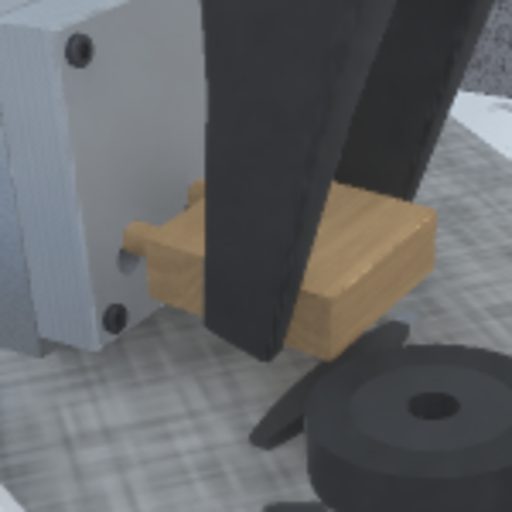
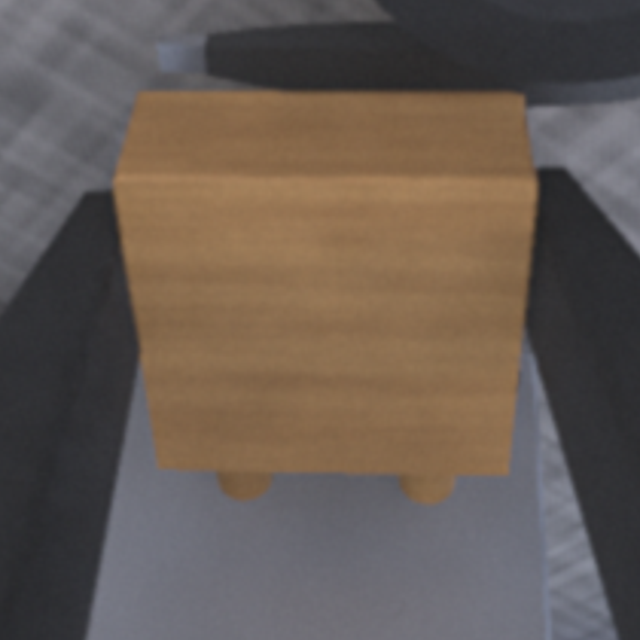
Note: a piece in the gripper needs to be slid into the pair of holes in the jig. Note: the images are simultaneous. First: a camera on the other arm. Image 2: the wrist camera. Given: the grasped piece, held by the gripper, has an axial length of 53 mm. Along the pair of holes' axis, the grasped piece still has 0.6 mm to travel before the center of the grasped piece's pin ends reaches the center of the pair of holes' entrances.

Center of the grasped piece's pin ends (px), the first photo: (163, 214)
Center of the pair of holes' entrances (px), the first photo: (161, 237)
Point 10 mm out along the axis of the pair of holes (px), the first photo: (199, 246)
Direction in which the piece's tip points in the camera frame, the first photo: [-0.80, -0.29, 0.53]
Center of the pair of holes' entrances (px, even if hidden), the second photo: (347, 446)
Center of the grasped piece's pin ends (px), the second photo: (335, 481)
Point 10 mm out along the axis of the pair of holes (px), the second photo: (344, 397)
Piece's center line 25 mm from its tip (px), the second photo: (331, 336)
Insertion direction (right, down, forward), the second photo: [0.04, 0.78, 0.63]
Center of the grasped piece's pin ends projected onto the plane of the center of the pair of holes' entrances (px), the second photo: (336, 483)
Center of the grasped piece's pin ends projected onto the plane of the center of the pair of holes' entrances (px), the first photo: (161, 213)
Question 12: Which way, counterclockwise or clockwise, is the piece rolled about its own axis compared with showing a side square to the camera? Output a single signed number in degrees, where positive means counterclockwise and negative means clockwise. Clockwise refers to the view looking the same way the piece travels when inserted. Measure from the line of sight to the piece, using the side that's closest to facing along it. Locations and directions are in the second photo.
-3
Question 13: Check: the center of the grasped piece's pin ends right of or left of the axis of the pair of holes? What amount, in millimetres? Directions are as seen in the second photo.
2 mm left
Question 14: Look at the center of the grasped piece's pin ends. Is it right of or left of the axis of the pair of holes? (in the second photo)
Left
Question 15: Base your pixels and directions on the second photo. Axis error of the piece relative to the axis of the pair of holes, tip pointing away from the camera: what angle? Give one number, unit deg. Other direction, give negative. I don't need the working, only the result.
-5
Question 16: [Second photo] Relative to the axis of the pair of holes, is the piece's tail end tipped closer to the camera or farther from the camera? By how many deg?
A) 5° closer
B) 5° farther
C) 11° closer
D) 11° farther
B
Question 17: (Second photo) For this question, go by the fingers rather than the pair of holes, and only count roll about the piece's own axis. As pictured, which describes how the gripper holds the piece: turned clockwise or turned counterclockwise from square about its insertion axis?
It's held turned clockwise from square.
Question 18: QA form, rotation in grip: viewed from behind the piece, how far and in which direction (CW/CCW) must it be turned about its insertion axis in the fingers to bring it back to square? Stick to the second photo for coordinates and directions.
4° CCW
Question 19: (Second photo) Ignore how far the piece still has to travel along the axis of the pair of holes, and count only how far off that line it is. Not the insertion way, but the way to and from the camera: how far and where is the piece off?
5 mm too close to the camera
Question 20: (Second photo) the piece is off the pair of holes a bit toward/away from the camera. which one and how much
toward, 5 mm
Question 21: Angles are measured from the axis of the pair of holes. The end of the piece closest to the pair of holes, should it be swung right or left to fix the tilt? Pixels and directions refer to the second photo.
It should be swung right.
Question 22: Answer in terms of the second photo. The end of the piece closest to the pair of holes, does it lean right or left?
It leans left.
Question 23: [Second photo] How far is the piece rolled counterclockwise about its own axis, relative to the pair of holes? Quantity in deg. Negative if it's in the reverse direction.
3
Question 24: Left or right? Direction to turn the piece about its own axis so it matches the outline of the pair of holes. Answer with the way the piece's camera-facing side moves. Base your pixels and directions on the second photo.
Left
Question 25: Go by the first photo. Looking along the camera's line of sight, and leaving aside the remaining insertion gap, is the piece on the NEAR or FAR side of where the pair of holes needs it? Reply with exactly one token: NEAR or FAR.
NEAR
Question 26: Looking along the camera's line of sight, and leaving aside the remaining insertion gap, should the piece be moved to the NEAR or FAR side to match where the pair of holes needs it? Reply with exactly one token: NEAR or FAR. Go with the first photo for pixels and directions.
FAR
